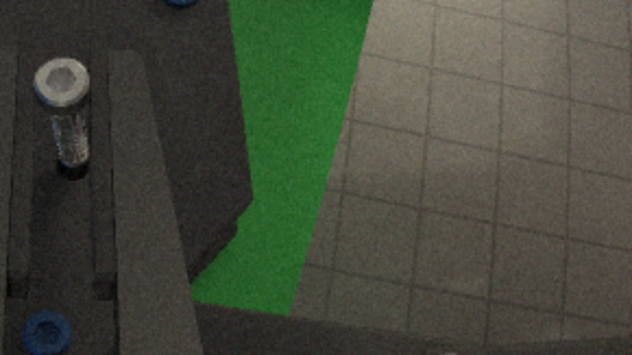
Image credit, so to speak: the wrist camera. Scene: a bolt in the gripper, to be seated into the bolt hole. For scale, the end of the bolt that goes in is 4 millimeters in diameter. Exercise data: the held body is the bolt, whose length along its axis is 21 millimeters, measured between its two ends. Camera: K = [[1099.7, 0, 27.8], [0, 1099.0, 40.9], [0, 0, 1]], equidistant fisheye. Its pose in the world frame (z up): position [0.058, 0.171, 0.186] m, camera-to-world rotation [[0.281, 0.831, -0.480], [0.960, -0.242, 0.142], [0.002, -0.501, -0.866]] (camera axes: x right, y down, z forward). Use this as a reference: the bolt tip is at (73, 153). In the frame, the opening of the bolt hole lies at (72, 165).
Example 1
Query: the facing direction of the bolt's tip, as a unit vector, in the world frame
[0.02, 0.10, -0.99]
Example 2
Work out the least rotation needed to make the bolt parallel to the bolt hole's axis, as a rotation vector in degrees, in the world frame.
[-6, 1, 0]
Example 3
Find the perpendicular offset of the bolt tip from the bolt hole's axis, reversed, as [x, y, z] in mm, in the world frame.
[0.9, -0.3, 0.0]
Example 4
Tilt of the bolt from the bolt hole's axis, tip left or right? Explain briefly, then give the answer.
Tip at (73, 153)
20 mm back along its center line: (61, 82)
If it were straight, that would be at (80, 80)
The difference has a component of 18.2 px left
At about 8.95 px/mm, that's 18.2 / 8.95 = 2.0 mm
Its rear end leans asin(2.0 / 20) = 6° that way, so its tip points right
Answer: right
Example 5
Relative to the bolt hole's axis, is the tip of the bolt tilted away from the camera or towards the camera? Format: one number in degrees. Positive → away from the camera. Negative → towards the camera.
1
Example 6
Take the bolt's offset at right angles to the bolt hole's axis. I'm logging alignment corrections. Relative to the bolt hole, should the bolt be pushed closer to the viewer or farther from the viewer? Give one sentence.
It should be pushed closer to the viewer.
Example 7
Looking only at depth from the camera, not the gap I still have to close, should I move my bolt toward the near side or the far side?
Toward the near side.
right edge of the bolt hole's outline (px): (89, 166)
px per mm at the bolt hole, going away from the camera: 7.1
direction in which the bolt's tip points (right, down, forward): [0.10, 0.49, 0.87]
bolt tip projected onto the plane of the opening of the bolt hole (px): (72, 158)
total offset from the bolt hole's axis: 0.9 mm
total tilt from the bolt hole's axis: 6°
